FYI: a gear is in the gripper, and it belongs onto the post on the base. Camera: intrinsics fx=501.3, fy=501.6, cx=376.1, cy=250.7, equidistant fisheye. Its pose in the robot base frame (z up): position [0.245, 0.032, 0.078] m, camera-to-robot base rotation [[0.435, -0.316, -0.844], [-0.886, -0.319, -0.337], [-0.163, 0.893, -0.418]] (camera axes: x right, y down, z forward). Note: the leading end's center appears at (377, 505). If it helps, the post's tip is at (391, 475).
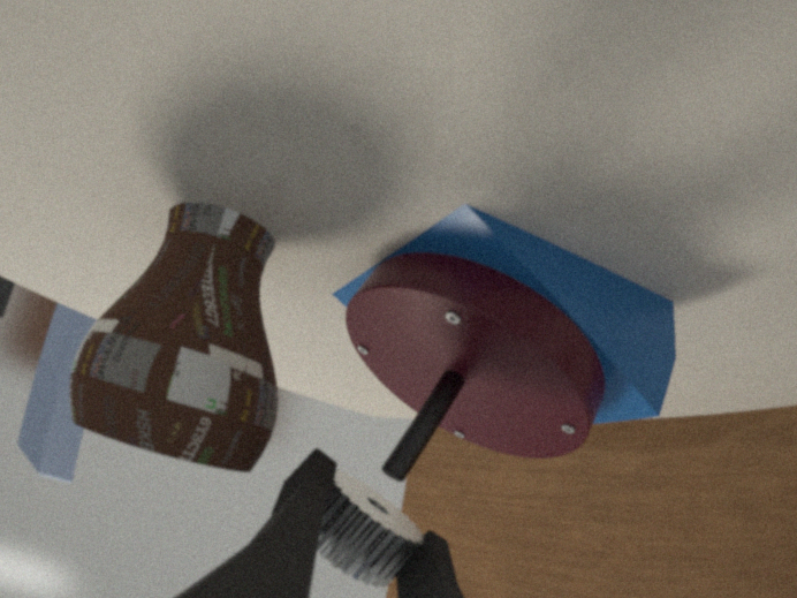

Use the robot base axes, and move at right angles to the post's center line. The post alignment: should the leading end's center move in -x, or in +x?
+x
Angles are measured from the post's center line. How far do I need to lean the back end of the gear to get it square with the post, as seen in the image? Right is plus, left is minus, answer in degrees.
5°
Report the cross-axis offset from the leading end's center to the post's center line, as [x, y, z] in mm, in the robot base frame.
[8.6, 5.7, -2.9]
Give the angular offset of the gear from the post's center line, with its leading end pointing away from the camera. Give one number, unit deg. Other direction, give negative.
-20
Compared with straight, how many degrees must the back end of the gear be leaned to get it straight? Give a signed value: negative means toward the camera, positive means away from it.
-20°
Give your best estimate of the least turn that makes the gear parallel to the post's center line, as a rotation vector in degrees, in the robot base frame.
[-4, 18, -9]
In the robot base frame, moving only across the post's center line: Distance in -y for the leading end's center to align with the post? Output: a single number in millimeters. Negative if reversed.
-5.7
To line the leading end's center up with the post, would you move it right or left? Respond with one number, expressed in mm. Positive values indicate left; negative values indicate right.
2.0
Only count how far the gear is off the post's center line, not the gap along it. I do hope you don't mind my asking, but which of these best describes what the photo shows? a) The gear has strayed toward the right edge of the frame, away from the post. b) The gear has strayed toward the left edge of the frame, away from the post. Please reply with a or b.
a
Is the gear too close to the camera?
No.
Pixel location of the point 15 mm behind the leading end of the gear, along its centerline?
(352, 535)
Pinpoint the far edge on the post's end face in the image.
(390, 477)
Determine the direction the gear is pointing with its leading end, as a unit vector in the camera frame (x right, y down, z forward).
[0.61, -0.77, 0.19]
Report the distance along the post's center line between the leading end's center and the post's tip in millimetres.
10.2 mm
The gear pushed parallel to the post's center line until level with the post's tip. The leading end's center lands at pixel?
(393, 483)
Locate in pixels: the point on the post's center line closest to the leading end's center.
(375, 499)
